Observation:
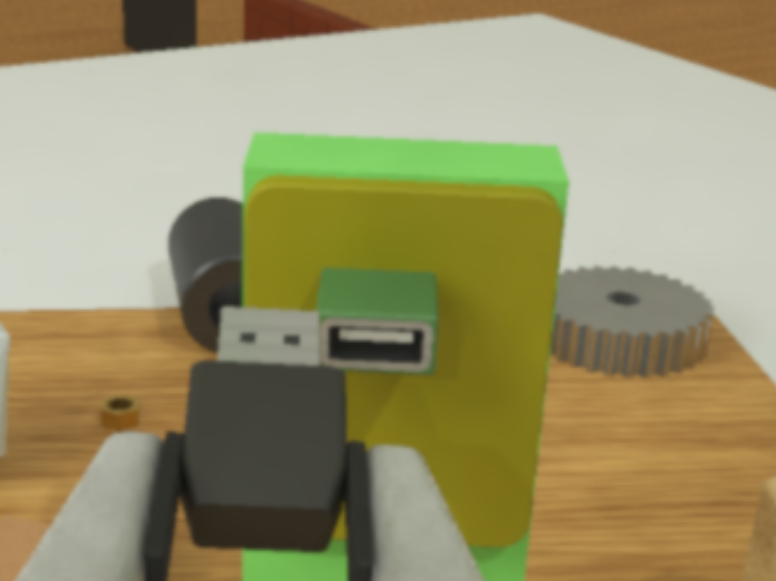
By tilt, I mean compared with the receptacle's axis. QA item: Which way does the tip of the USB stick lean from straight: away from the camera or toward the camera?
The tip leans 16° toward the camera.

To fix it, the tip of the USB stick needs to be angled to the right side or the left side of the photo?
It needs to be angled to the right side.

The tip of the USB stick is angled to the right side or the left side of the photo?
It is angled to the left side.

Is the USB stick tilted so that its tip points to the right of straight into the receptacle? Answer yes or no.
no

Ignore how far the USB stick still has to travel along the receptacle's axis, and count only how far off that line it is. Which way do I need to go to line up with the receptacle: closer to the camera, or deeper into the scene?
Deeper into the scene.

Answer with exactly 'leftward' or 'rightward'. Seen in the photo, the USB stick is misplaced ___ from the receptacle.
leftward

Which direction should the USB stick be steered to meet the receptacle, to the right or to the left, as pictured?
It should be steered to the right.

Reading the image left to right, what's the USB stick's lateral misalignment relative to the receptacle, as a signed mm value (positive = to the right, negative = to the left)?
-13.6 mm

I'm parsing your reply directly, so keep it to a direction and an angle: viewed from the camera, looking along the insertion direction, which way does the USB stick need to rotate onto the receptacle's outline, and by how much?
counterclockwise 3°

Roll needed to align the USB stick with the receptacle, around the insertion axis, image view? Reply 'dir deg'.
ccw 3
